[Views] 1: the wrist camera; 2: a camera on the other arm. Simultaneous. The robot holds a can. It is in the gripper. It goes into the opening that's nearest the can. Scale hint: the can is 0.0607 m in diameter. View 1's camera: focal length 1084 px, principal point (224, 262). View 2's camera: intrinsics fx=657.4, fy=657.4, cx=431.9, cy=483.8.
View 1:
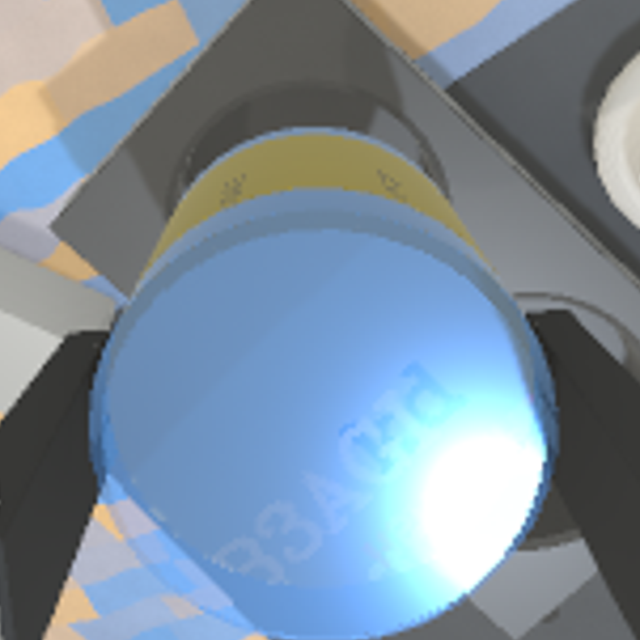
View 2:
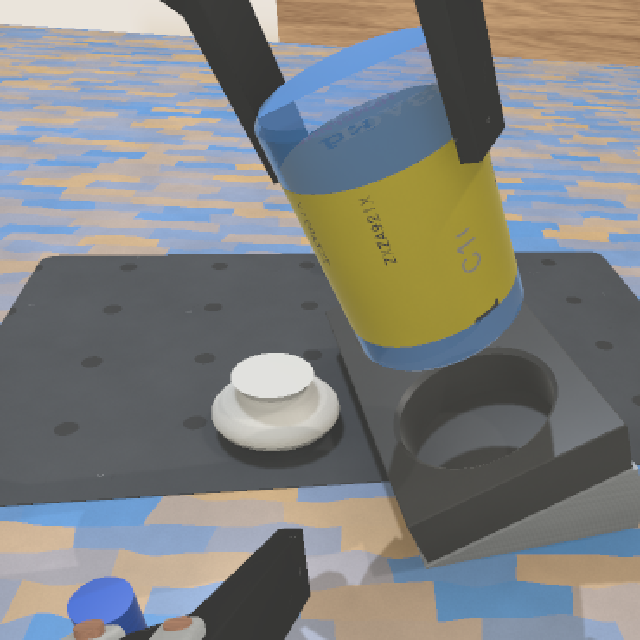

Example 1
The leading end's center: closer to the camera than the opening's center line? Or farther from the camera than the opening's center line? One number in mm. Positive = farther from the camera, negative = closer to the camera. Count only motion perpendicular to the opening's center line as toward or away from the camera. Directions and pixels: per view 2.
1.2
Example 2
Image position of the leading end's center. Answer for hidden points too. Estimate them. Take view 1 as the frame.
(311, 276)
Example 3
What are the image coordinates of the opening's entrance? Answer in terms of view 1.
(307, 224)
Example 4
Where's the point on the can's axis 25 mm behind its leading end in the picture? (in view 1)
(313, 314)
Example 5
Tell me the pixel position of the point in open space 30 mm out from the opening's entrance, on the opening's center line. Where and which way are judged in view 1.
(308, 255)
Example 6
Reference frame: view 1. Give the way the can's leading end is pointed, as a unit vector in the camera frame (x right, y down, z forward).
[0.06, -0.25, 0.97]
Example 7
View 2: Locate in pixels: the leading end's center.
(441, 316)
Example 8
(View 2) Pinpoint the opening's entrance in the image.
(472, 404)
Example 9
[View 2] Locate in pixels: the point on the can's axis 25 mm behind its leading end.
(418, 255)
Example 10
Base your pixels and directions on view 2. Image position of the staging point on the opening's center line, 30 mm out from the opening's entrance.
(451, 346)
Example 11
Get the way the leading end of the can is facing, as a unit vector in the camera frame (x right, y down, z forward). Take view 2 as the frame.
[0.31, 0.62, 0.72]
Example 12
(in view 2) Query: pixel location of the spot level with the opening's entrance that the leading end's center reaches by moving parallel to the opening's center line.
(472, 401)
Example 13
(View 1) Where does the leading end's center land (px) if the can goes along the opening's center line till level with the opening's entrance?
(309, 228)
